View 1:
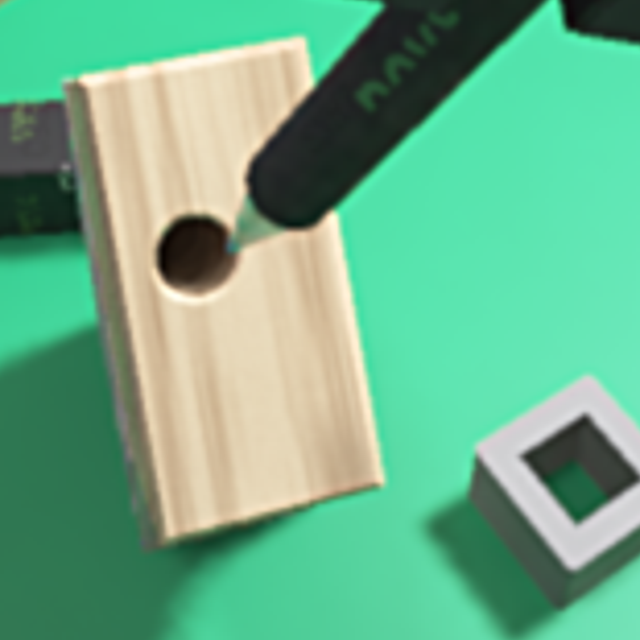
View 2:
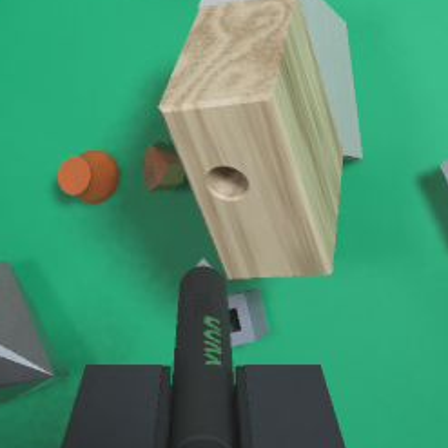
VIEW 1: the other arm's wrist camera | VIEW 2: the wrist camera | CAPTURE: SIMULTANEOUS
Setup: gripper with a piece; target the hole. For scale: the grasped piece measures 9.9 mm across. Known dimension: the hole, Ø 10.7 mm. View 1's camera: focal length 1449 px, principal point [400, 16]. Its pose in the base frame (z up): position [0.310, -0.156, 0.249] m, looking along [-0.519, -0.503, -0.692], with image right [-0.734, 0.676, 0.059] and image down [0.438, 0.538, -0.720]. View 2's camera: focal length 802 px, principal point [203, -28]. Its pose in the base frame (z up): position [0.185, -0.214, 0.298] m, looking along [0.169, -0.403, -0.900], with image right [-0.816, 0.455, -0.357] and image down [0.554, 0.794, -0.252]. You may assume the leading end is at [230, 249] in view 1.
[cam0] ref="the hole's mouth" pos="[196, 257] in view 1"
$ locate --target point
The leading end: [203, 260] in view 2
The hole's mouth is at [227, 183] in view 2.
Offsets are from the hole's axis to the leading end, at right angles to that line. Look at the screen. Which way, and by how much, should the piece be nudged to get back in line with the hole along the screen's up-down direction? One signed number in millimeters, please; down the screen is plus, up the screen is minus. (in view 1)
+4 mm
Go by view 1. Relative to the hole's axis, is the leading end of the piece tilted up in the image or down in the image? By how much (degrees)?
Down, 27°
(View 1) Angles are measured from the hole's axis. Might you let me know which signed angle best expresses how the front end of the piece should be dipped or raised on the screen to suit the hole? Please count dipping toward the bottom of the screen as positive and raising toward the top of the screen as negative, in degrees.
-27°
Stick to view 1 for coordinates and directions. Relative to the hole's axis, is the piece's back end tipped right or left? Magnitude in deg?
Right, 14°
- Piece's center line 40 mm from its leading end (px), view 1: [390, 79]
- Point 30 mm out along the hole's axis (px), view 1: [227, 285]
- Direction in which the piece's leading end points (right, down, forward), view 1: [-0.45, 0.50, 0.74]
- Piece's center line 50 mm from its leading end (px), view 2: [203, 369]
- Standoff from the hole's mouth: 29 mm
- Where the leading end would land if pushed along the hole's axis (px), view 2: [227, 172]
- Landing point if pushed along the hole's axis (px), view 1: [199, 227]
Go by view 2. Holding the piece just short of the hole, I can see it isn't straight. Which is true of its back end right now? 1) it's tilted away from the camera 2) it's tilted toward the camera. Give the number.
2
